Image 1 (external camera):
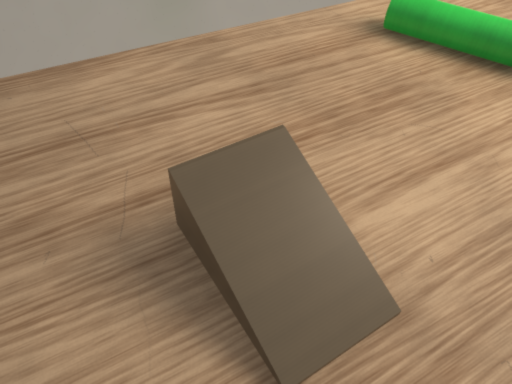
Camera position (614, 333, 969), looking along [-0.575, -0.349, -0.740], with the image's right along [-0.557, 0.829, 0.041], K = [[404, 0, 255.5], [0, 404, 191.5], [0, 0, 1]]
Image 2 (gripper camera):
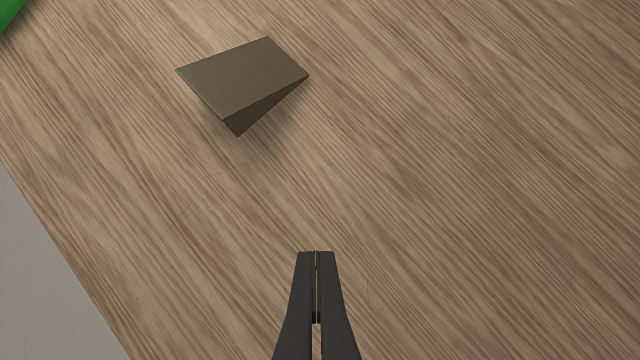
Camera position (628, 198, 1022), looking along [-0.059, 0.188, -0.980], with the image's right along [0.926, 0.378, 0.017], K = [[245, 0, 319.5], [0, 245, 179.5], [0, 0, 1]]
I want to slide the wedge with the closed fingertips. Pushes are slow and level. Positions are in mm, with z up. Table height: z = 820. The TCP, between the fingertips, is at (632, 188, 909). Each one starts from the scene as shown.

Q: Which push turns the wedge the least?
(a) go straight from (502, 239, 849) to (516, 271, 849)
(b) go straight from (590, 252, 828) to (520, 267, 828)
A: (a)

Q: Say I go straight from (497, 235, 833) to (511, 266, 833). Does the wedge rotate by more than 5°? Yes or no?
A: No

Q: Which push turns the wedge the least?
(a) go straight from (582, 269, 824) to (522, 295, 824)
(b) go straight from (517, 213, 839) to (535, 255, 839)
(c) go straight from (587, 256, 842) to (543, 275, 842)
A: (c)
